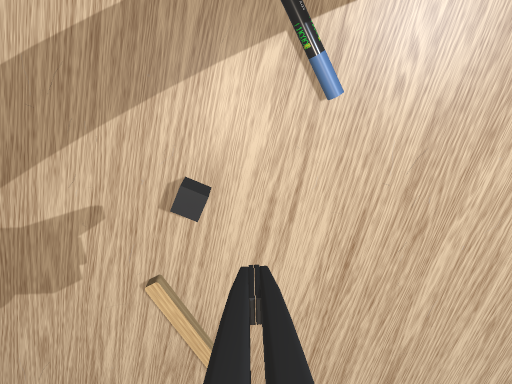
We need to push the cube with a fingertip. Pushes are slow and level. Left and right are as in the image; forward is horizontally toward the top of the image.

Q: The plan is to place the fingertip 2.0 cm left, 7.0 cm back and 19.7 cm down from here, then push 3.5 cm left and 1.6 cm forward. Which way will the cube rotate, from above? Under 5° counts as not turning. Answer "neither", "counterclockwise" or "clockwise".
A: clockwise
